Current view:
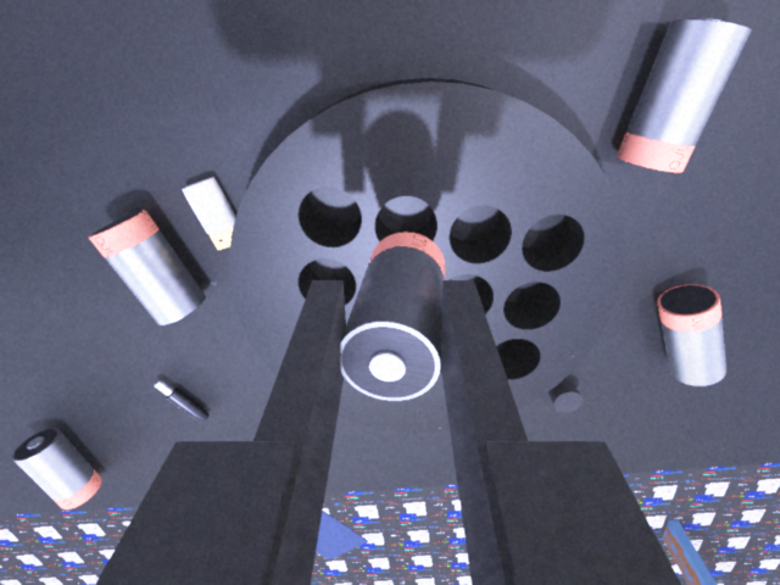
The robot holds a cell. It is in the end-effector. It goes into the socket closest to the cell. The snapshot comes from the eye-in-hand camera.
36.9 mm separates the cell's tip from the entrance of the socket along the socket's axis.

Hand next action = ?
Tilt the cell's rear end 7 degrees to the right and 3 degrees nearer to the camera, pivoting on its tip. Then push it straight in.
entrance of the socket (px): [406, 227]
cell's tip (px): [407, 266]
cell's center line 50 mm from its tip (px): [387, 364]
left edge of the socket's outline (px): [374, 228]
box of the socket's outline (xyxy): [374, 196, 437, 255]
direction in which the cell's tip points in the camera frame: [0.12, -0.55, 0.83]
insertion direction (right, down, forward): [0.00, -0.51, 0.86]
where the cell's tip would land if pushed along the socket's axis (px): [405, 227]
